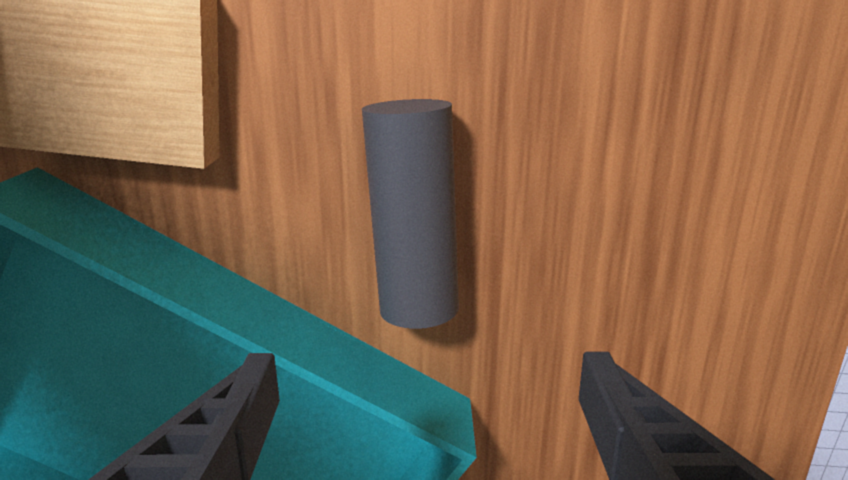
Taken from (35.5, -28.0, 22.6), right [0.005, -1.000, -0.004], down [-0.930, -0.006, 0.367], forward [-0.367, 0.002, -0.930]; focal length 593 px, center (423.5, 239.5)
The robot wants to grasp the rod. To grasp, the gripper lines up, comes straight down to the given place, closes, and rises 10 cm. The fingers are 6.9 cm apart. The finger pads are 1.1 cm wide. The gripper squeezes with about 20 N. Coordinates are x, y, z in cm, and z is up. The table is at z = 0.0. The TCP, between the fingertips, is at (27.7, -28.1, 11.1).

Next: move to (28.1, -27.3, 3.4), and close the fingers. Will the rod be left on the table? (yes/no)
yes

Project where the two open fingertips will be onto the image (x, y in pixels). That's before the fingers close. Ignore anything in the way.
(305, 237) and (504, 236)

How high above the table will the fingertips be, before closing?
3.4 cm

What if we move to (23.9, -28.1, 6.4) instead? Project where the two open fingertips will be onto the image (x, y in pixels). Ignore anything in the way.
(321, 391) and (533, 390)

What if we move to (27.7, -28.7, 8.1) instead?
(324, 314) and (576, 313)

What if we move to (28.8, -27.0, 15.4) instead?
(137, 472) and (584, 471)
